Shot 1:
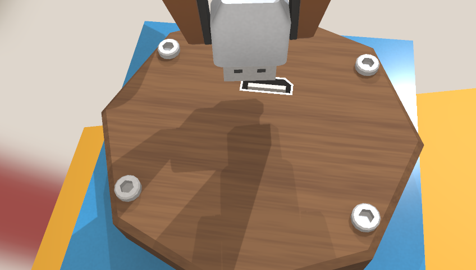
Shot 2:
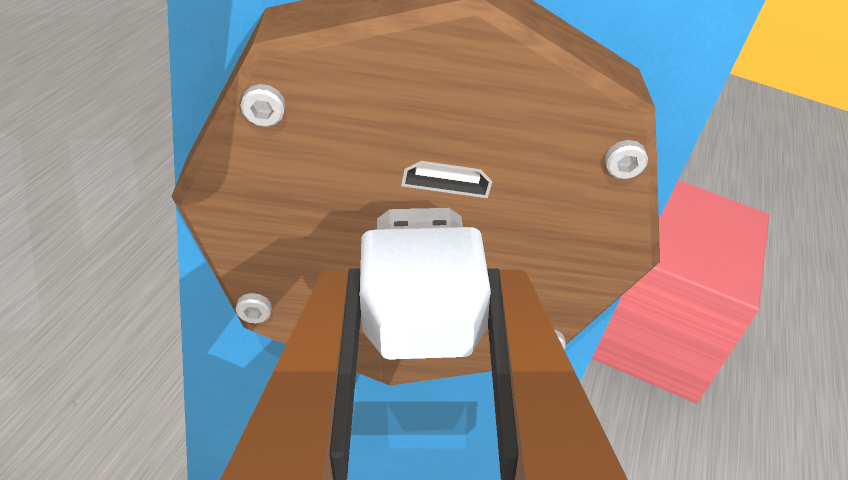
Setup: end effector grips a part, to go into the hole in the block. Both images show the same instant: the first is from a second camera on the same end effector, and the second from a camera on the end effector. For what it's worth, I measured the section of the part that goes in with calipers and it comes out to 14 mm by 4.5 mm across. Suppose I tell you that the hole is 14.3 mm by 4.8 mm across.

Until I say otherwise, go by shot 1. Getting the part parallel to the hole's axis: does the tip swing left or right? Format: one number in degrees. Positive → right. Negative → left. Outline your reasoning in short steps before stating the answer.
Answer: Tip at (249, 74)
20 mm back along its center line: (249, 19)
If it were straight, that would be at (246, 23)
The difference has a component of 3.6 px right
At about 4.22 px/mm, that's 3.6 / 4.22 = 0.9 mm
Its back end leans asin(0.9 / 20) = 3° that way, so its tip points left
So: 3

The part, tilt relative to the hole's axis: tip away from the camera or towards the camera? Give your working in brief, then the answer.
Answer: If it were straight, the part would be seen about 37° from end-on
It's seen about 40° from end-on
Its back end leans 40 - 37 = 3° away from the camera, so its tip points towards the camera
So: towards

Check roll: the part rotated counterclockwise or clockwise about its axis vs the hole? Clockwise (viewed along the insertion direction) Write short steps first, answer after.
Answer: Across its tip, its midline runs from (224, 75) to (274, 74)
Matched to the hole, that would run from (224, 72) to (274, 77)
So it's rolled about 10° counterclockwise
So: counterclockwise

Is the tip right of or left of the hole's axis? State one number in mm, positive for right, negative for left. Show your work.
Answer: Tip at (249, 74), hole at (266, 84)
Gap along the axis ≈ 8.0 mm
Pushed straight in, it lands at (250, 91)
Its miss has a component of 16.6 px left
Scale that way ≈ 3.42 px/mm
Offset = 16.6 / 3.42 = 4.9 mm
So: -4.9

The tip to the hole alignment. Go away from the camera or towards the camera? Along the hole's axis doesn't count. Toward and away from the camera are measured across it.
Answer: away
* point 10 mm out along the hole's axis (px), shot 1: (266, 63)
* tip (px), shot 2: (419, 218)
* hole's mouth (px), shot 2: (447, 178)
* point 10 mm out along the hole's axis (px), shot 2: (449, 215)
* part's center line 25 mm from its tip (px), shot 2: (426, 324)
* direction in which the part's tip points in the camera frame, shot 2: [-0.04, -0.62, 0.78]
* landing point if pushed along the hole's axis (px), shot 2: (419, 189)
